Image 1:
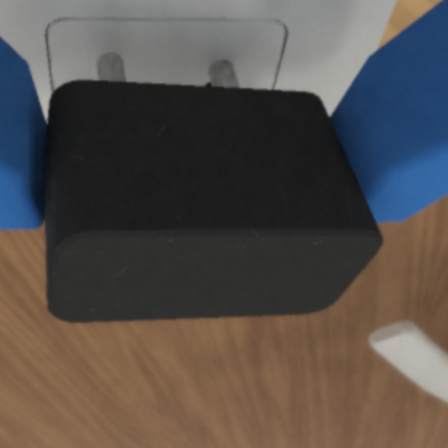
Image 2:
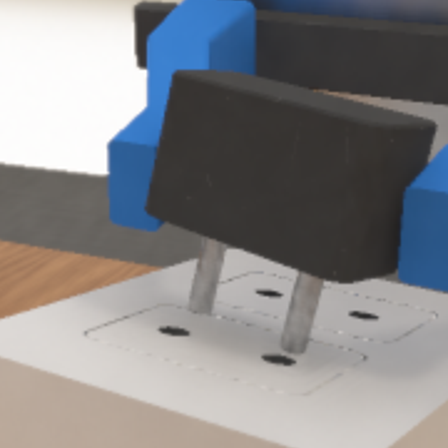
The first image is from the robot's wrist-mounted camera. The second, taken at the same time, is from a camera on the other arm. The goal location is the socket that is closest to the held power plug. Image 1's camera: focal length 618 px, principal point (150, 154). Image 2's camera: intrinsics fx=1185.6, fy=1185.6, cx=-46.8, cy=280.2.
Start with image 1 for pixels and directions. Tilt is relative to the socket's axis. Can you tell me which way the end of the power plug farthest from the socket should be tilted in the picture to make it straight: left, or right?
Left
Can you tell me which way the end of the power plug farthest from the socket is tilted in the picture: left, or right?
Right
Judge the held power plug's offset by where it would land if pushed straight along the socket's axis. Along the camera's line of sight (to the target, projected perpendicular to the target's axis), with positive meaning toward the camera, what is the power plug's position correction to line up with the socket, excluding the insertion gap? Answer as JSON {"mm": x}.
{"mm": -7.2}
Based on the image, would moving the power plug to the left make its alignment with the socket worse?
No
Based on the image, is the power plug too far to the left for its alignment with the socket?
No
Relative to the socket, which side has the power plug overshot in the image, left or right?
Right
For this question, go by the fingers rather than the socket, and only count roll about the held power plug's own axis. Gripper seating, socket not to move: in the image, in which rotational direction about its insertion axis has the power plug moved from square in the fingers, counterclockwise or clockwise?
Clockwise
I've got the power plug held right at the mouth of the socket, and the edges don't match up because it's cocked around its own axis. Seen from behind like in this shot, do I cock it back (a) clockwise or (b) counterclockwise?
b
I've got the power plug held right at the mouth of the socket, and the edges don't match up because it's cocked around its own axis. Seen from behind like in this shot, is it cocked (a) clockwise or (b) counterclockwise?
a
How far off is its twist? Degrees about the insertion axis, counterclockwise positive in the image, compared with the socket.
-9
